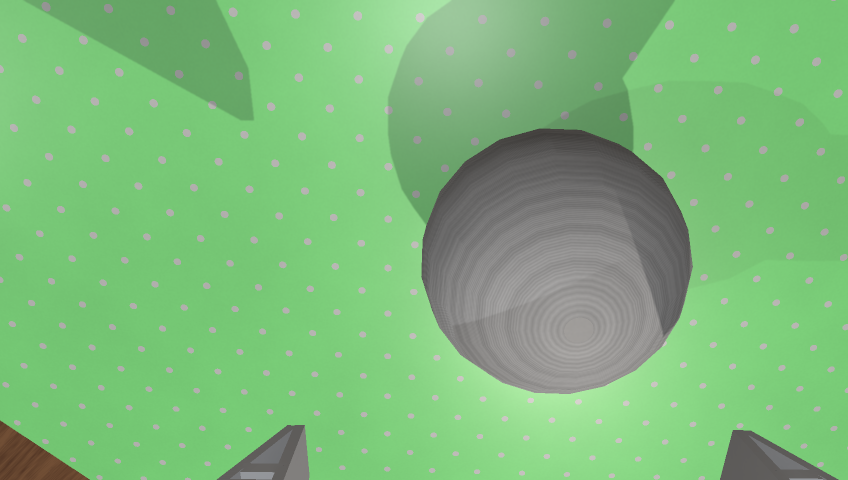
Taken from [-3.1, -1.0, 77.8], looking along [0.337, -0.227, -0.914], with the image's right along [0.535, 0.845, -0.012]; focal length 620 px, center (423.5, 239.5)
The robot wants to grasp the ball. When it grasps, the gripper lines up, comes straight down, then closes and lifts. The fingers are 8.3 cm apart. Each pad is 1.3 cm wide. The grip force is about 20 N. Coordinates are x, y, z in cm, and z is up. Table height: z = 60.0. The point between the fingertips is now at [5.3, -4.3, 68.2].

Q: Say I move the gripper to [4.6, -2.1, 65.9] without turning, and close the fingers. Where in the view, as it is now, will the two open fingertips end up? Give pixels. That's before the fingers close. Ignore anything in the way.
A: [389, 314] and [768, 318]

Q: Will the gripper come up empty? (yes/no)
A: yes

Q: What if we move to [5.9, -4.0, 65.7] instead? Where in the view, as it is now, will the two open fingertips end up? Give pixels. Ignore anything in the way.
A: [351, 388] and [702, 392]

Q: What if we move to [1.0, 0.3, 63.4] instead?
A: [393, 95] and [756, 97]

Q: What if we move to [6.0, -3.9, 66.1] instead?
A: [354, 398] and [712, 402]

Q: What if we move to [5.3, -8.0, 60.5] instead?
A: [260, 327] and [515, 330]

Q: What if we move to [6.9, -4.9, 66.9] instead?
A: [337, 465] and [700, 470]

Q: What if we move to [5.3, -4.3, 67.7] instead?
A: [311, 432] and [714, 437]
